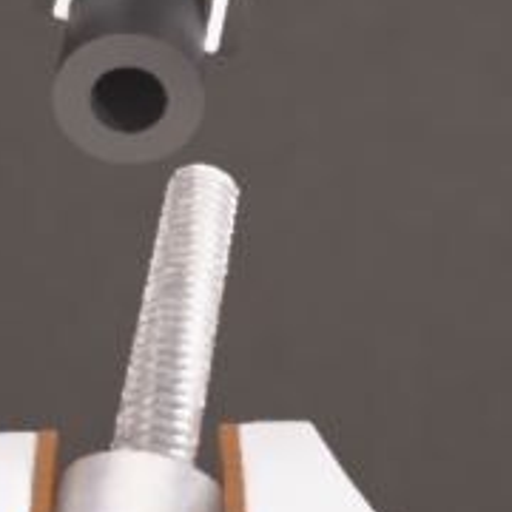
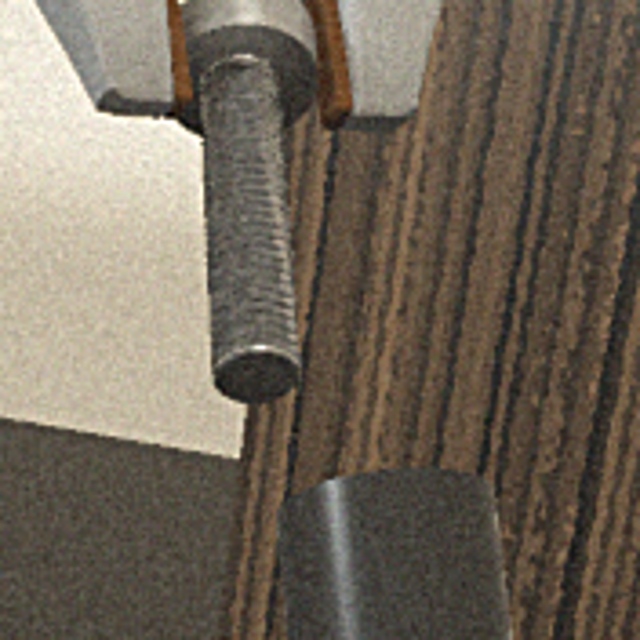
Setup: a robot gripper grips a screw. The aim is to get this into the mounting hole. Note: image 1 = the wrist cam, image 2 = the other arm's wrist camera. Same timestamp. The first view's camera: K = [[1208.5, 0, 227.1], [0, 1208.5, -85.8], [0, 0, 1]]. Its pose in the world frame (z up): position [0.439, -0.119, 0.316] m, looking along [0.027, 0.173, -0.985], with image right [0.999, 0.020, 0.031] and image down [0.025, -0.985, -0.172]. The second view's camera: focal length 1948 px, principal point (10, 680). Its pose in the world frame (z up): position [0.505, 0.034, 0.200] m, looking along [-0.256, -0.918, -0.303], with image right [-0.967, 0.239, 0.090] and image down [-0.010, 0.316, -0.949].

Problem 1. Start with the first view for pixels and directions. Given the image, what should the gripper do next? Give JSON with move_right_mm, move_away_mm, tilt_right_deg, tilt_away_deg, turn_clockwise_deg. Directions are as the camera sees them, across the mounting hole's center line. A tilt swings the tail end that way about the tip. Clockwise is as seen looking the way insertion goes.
{"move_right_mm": -9.3, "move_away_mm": -2.9, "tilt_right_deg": 7, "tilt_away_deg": -14, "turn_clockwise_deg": 0}
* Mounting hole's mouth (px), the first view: (128, 100)
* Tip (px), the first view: (203, 186)
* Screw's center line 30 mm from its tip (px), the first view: (156, 436)
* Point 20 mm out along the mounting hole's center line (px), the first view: (117, 201)
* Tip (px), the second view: (256, 378)
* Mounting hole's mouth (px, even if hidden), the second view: (383, 506)
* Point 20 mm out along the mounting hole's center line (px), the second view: (360, 291)
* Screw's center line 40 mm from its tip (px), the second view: (237, 55)
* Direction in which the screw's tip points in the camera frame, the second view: [-0.02, 0.87, -0.50]
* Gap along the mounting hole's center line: 12.6 mm
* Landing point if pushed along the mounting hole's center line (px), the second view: (269, 515)
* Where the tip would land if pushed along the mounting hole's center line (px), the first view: (203, 124)
